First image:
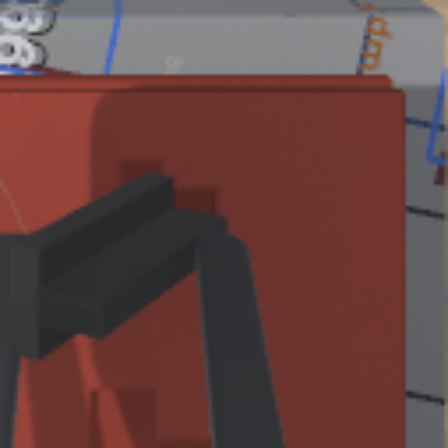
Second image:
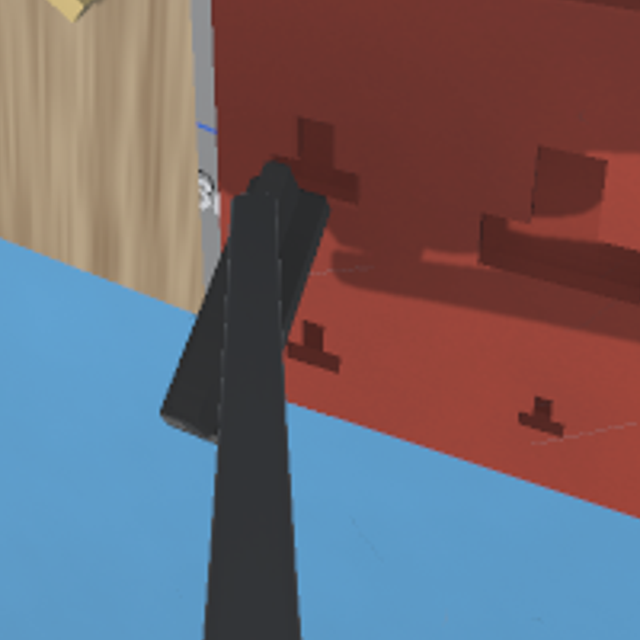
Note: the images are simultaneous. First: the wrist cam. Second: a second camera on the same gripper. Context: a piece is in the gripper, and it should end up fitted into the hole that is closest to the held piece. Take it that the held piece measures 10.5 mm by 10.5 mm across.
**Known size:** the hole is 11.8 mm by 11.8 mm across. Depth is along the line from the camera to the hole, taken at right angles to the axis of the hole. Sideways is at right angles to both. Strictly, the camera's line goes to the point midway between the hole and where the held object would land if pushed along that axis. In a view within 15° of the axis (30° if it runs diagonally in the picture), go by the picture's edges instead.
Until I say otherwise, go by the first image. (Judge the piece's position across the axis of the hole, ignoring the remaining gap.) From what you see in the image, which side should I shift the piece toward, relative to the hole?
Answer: The left
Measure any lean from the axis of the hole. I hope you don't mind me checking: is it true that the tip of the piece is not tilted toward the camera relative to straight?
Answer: Yes
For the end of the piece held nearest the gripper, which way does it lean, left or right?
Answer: left
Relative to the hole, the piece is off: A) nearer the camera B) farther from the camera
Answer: A
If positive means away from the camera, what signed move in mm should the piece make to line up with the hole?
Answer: +0.7 mm
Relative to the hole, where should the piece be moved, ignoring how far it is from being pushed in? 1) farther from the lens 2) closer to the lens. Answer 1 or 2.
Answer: 1
